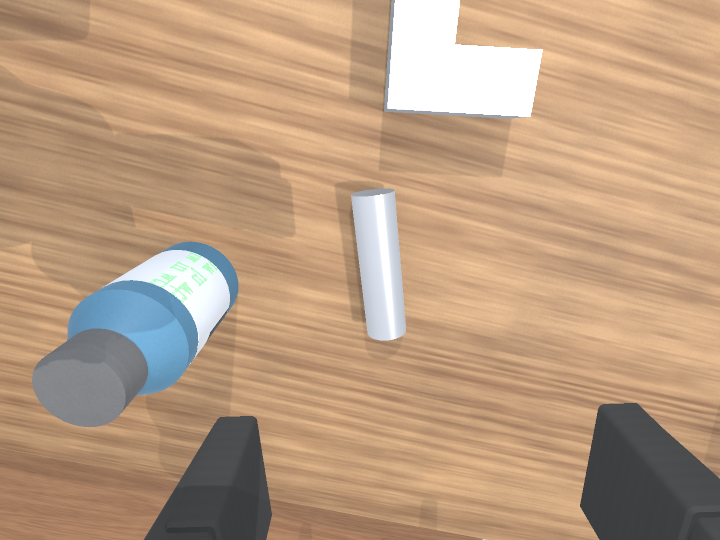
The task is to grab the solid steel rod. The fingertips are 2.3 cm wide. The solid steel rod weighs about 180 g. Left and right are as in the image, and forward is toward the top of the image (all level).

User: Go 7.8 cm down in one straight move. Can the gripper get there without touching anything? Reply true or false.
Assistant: true
